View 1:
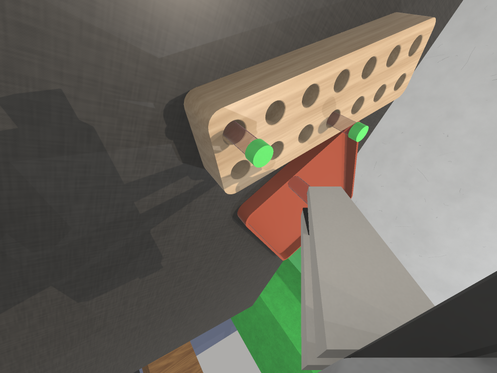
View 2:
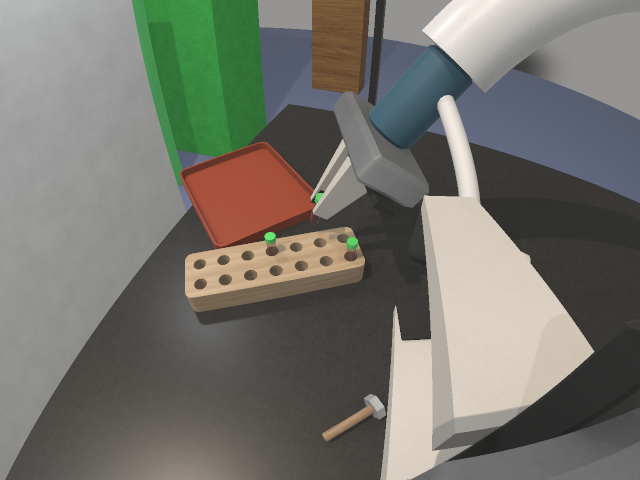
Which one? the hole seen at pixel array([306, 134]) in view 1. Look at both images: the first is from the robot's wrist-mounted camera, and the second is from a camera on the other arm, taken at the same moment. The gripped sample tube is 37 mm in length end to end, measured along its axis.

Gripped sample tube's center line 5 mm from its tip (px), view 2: (314, 218)
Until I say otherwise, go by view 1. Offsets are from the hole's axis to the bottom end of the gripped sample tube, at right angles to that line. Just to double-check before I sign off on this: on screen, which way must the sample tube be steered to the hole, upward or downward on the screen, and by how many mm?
Upward, 26.2 mm
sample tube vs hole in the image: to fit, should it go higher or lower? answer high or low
high
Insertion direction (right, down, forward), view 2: [-0.01, 0.67, 0.74]
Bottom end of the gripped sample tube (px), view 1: (293, 181)
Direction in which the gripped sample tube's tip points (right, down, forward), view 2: [-0.19, 0.54, 0.82]
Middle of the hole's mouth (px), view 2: (296, 246)
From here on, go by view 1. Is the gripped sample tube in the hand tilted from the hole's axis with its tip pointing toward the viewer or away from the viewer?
Away
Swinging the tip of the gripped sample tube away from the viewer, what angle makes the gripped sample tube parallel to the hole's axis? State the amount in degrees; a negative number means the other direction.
-13.5
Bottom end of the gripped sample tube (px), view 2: (313, 221)
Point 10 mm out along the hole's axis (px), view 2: (295, 239)
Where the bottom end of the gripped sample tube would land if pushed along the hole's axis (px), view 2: (313, 231)
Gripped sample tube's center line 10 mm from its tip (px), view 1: (304, 190)
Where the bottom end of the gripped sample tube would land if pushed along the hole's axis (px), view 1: (278, 169)
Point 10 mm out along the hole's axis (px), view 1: (318, 142)
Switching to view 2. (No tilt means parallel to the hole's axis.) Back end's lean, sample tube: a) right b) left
a
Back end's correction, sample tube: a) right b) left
b
